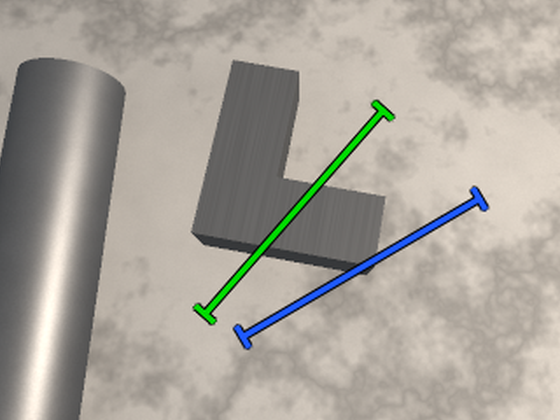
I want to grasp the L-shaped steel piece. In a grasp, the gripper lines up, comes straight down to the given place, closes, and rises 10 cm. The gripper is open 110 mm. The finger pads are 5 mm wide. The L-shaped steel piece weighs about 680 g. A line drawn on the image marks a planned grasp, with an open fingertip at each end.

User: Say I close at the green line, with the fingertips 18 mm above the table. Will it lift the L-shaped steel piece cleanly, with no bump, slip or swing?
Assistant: No
